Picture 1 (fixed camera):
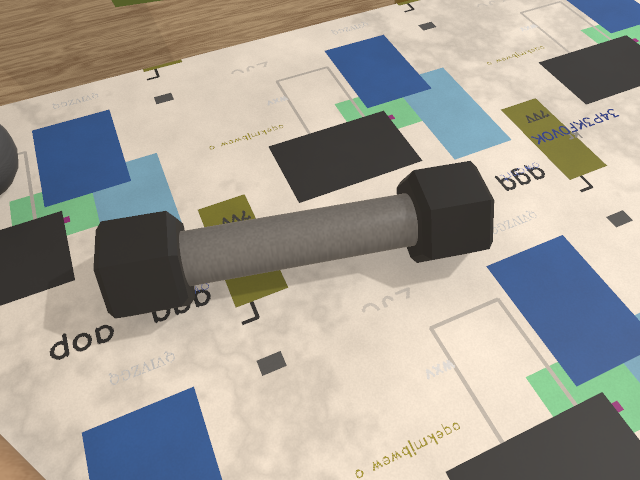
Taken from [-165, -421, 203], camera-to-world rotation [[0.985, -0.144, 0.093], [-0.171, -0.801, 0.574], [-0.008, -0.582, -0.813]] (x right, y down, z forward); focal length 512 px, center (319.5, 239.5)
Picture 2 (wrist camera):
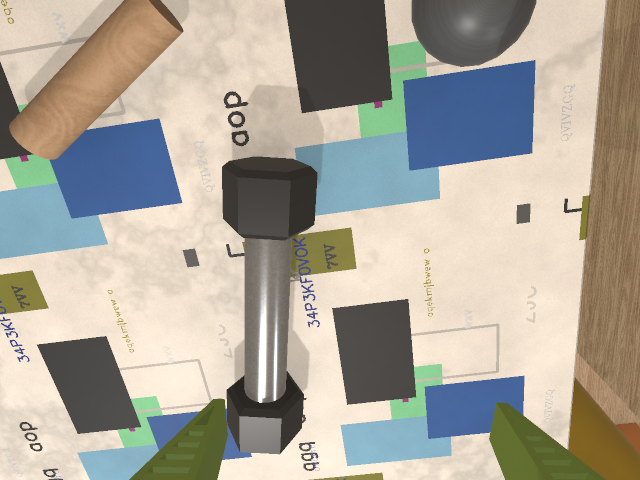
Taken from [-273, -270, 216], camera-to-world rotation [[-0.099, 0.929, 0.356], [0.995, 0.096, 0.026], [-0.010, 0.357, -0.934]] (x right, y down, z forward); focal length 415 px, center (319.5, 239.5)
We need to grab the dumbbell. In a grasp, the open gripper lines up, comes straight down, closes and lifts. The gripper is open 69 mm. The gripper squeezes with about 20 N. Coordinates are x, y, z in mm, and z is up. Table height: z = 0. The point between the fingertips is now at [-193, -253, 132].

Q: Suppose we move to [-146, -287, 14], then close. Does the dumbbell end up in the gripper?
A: Yes.

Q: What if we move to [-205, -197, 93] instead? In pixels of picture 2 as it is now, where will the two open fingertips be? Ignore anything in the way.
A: [415, 316] and [619, 319]
